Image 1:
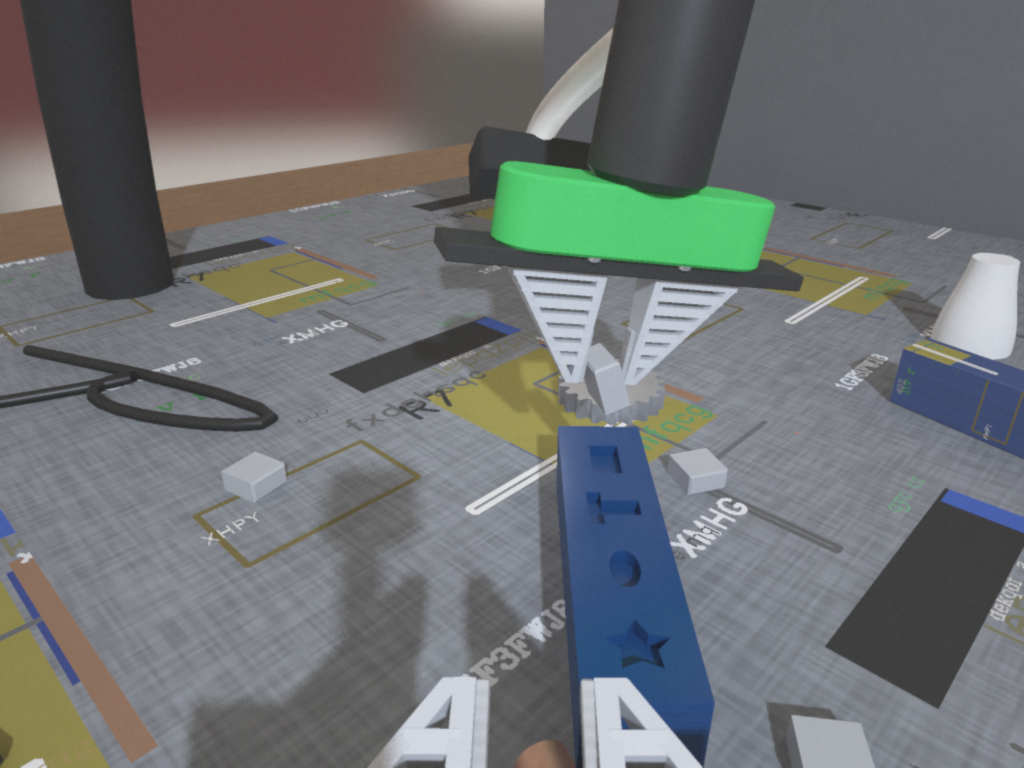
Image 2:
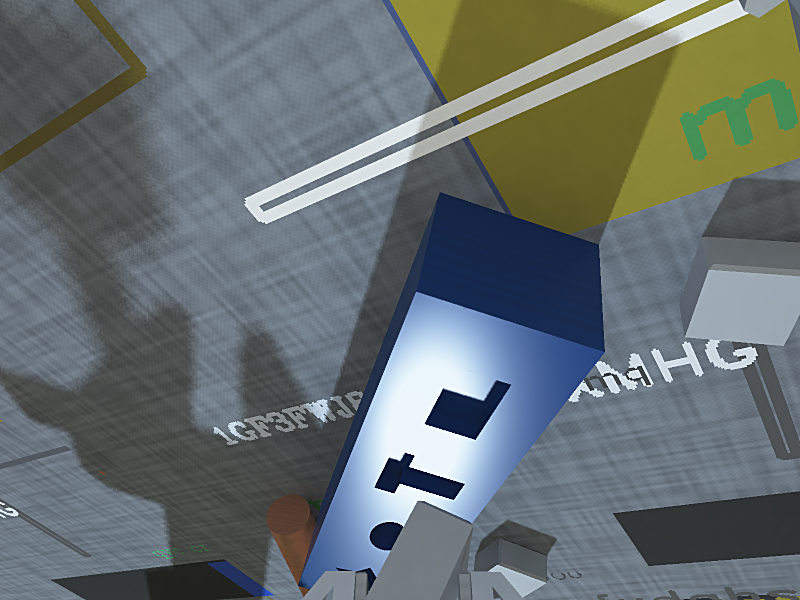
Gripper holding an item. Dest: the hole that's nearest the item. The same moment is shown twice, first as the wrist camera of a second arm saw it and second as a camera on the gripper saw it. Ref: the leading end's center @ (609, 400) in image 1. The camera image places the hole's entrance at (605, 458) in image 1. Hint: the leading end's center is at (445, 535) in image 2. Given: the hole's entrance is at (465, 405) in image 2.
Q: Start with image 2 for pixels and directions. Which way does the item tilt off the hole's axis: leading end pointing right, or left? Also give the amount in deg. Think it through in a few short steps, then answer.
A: Leading end at (445, 535)
10 mm back along its center line: (420, 587)
If it were straight, that would be at (437, 593)
The difference has a component of 17.6 px left
At about 6.13 px/mm, that's 17.6 / 6.13 = 2.9 mm
Its back end leans asin(2.9 / 10) = 17° that way, so its leading end points right
=> Right, 17°
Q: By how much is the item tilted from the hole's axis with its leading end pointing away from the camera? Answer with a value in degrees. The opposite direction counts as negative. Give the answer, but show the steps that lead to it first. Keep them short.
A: If it were straight, the item would be seen about 64° from end-on
It's seen about 65° from end-on
Its back end leans 65 - 64 = 1° away from the camera, so its leading end points toward the camera
=> -1
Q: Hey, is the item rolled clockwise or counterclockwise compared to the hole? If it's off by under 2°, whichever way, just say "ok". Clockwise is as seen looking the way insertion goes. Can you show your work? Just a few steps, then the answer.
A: Across its leading end, its midline runs from (423, 525) to (467, 546)
Matched to the hole, that would run from (424, 523) to (465, 548)
So it's rolled about 16° counterclockwise
=> Counterclockwise
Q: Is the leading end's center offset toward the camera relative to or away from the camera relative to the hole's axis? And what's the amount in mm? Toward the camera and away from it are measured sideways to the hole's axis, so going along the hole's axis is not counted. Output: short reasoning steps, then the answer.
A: Image 2: leading end at (445, 535), hole at (465, 405)
Image 1: leading end at (609, 400), hole at (605, 458)
Let g be the gap along the axis, d the offset away from image 2's camera, and s the offset to the right in image 2
s ≈ -0.5 mm
In image 2 it looks 22.8 mm out along the axis: 0.8 g + 0.6 d = 22.8
In image 1 it looks 22.4 mm out along the axis: 0.84 g - 0.5 d + 0.2 s = 22.4
Solving: g = 27.5 mm, d = 1.3 mm
=> Away, 1.3 mm
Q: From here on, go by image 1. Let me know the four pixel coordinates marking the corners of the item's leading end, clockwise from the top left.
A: (591, 394), (610, 386), (627, 407), (607, 415)
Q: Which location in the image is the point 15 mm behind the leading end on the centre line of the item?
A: (600, 368)
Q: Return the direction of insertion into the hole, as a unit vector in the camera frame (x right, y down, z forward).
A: [0.00, 0.90, 0.44]
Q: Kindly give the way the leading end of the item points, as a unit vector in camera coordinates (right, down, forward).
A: [0.27, 0.82, 0.50]
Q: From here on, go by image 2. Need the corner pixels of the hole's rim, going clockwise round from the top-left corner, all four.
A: (454, 366), (511, 384), (475, 440), (424, 424)
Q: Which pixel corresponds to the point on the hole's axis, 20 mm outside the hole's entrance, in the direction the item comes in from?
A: (453, 493)
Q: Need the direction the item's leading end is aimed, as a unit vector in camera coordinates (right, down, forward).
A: [0.45, -0.63, 0.63]
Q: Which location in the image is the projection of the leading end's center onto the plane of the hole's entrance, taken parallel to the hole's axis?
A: (462, 409)
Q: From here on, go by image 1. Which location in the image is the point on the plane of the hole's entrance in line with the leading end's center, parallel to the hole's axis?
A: (605, 460)
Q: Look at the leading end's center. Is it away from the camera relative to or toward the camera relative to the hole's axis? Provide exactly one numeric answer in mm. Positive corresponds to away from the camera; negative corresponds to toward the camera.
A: -1.5
